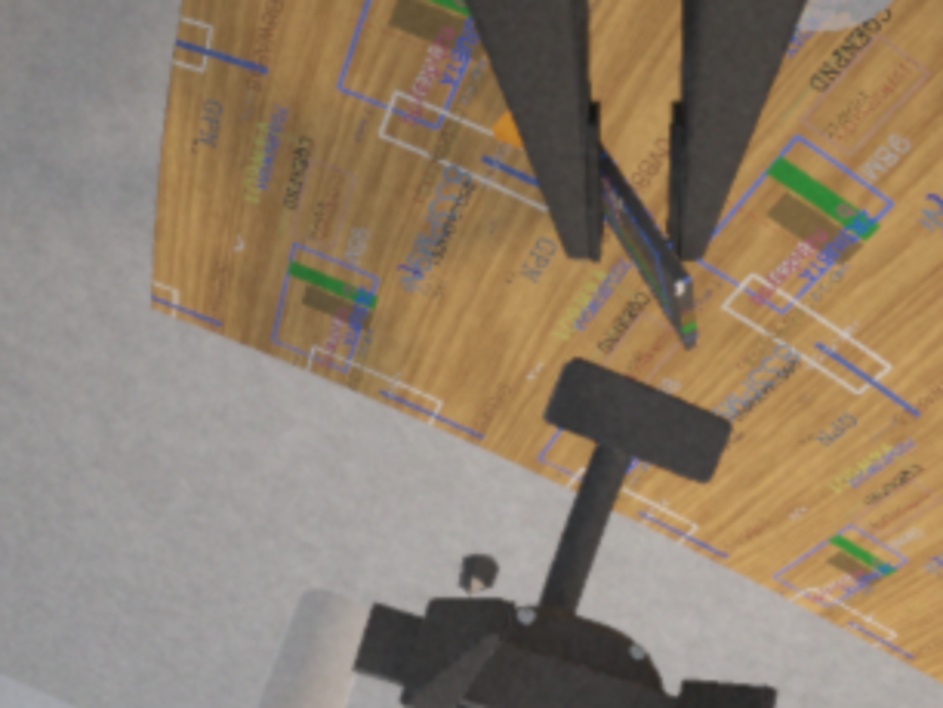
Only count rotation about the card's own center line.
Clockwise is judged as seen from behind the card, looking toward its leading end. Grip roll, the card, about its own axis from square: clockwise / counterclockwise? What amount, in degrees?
29.6° counterclockwise
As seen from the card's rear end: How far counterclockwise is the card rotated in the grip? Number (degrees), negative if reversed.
+29.6
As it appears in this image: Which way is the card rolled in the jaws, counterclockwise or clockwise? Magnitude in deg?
29.6° counterclockwise
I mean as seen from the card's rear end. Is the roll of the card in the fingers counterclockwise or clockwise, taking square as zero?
Counterclockwise
